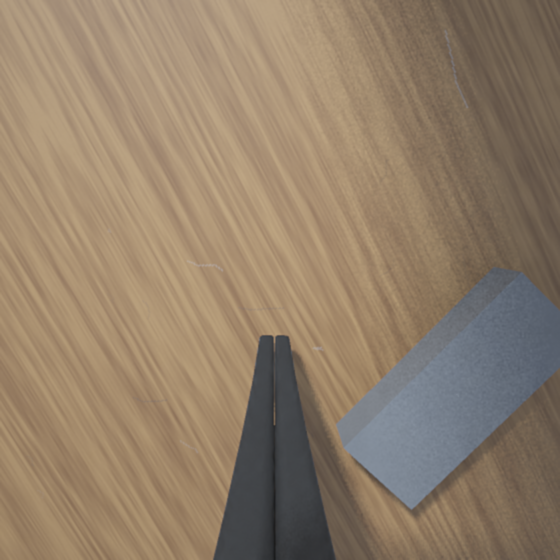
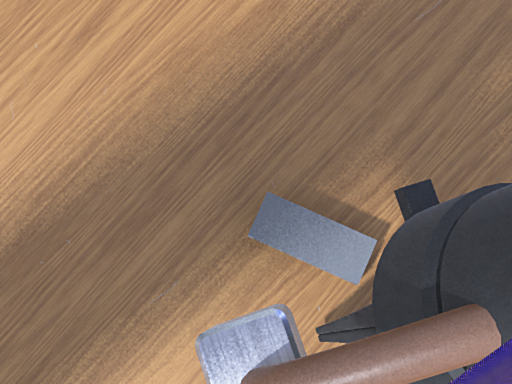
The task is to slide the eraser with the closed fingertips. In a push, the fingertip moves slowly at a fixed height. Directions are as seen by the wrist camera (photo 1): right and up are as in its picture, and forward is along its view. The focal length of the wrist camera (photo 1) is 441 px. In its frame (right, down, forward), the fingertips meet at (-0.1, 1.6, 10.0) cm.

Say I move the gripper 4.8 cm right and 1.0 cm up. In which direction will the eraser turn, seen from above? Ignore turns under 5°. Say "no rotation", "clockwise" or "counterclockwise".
clockwise
